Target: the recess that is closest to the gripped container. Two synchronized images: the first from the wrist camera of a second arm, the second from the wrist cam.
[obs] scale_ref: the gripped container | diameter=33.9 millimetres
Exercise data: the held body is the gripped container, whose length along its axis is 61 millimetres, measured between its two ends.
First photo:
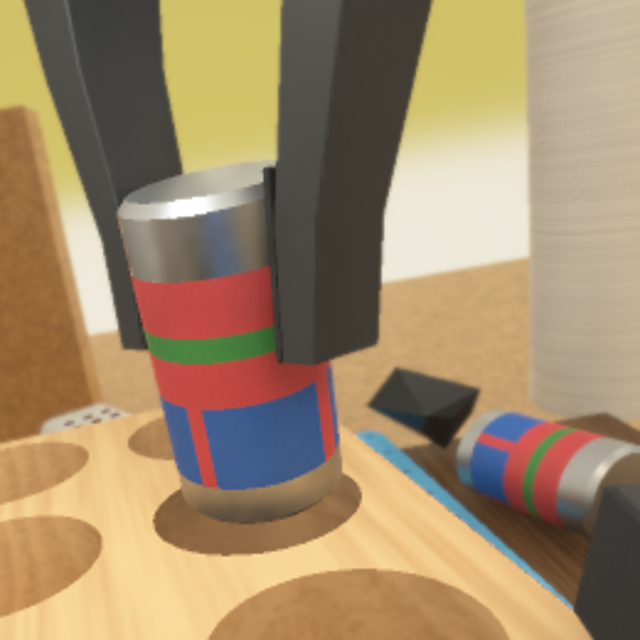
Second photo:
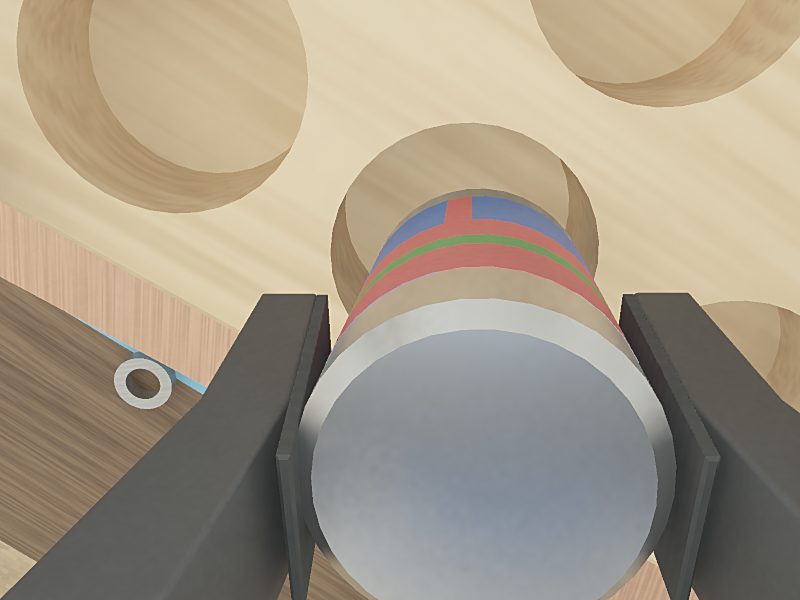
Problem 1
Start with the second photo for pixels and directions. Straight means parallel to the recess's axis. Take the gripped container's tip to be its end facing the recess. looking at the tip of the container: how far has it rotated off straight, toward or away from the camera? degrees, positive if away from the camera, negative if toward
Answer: +6.2°
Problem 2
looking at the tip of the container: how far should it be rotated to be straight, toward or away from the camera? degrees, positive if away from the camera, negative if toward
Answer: -6.2°
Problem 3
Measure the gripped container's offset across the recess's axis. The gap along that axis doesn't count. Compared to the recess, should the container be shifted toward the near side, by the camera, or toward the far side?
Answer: Toward the near side, 5.3 mm.
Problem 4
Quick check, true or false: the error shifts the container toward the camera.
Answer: False
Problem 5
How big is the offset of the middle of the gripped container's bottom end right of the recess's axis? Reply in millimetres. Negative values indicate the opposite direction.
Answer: +1.3
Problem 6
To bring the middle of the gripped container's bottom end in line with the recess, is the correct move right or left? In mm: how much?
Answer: left, 1.3 mm
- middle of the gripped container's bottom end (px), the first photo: (262, 484)
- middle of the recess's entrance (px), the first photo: (255, 503)
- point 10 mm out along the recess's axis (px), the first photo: (248, 459)
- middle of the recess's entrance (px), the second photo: (463, 257)
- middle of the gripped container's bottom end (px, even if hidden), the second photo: (477, 290)
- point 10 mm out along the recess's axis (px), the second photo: (467, 280)
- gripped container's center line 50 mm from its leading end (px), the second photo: (479, 431)
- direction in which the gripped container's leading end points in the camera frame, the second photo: [0.09, -0.30, 0.95]
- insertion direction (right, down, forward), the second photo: [0.02, -0.39, 0.92]
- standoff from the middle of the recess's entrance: 1.9 mm
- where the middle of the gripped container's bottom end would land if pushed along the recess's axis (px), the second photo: (476, 286)
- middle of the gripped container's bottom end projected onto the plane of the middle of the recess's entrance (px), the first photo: (264, 492)
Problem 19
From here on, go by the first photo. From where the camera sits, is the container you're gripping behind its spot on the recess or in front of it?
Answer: Behind
